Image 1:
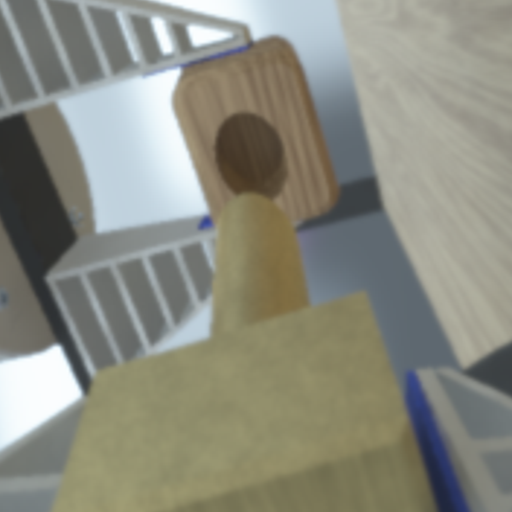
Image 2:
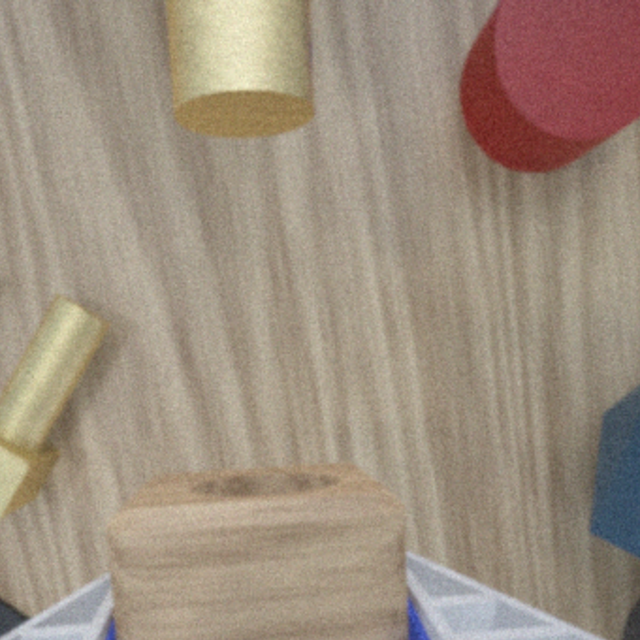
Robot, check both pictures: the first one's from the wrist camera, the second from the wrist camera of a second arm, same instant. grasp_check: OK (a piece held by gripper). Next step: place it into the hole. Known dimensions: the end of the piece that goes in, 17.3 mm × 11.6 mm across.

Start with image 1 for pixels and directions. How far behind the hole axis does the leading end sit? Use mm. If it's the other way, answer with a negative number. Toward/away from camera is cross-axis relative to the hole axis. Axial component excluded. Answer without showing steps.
-0.1
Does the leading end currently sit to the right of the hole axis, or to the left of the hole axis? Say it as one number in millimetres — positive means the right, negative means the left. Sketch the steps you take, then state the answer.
Leading end at x=259, y=248, hole at x=251, y=159
Gap along the axis ≈ 46.0 mm
Pushed straight in, it lands at x=253, y=158
Its miss has a component of 1.7 px to the right
Scale that way ≈ 5.04 px/mm
Offset = 1.7 / 5.04 = 0.3 mm
So: 0.3
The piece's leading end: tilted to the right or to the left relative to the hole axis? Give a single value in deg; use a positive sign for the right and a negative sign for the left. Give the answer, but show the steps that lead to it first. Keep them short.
Leading end at x=259, y=248
50 mm back along its center line: x=273, y=473
If it were straight, that would be at x=273, y=473
The difference has a component of 0.0 px to the right
At about 11.68 px/mm, that's 0.0 / 11.68 = 0.0 mm
Its rear end leans asin(0.0 / 50) = 0° that way
So: 0
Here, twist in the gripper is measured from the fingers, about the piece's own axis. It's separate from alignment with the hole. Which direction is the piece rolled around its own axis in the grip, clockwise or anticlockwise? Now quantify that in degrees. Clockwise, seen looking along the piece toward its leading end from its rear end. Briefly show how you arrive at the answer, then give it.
Across its leading end, its midline runs from x=221, y=259 to x=297, y=236
Square in the fingers, that would run from x=219, y=250 to x=298, y=245
So it's rolled about 14° anticlockwise
So: 14 degrees anticlockwise
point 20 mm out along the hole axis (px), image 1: x=253, y=191
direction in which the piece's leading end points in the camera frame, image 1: [-0.08, -0.34, 0.94]
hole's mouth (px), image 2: x=265, y=483
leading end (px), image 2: x=245, y=116
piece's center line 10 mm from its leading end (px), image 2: x=240, y=28
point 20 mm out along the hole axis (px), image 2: x=257, y=330
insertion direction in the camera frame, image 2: [0.05, 0.99, 0.11]
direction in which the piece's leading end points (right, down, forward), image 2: [0.05, 0.99, 0.11]
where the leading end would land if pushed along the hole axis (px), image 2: x=265, y=483
